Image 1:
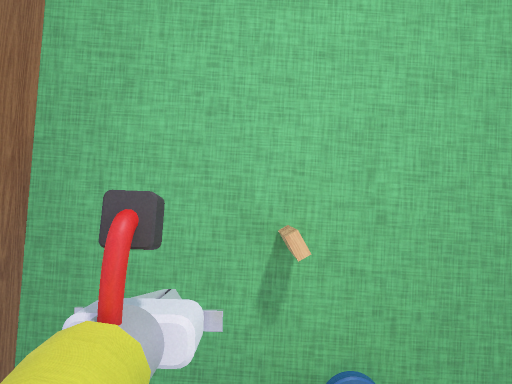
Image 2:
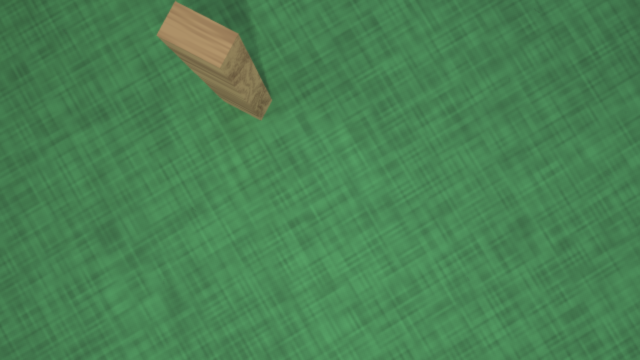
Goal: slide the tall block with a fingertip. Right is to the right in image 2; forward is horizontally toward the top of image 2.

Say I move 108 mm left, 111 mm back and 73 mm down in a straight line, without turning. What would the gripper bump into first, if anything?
The tall block
